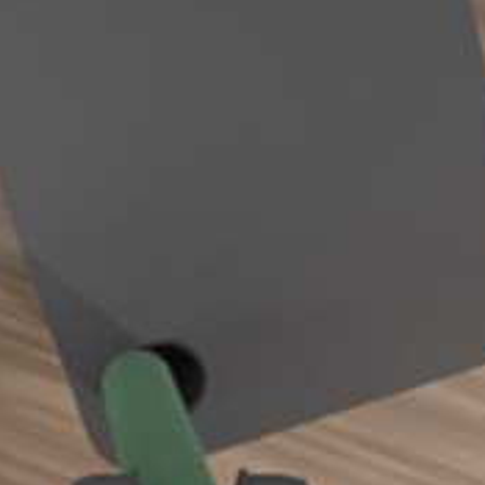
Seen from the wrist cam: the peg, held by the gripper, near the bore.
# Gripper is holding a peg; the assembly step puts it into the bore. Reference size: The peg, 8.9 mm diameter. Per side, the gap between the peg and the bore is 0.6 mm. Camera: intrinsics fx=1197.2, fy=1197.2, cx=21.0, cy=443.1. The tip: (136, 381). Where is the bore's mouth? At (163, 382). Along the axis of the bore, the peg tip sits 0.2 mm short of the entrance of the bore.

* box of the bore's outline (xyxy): [124, 344, 201, 418]
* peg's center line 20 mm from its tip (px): (152, 432)
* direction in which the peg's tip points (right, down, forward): [0.00, -0.33, 0.94]
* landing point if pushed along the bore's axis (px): (136, 381)
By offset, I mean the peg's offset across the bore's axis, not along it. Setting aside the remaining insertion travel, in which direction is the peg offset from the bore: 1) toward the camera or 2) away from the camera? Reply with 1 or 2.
1
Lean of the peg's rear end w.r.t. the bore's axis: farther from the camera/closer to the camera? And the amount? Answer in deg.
1 degree farther
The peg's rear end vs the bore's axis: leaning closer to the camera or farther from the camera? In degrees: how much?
1 degree farther
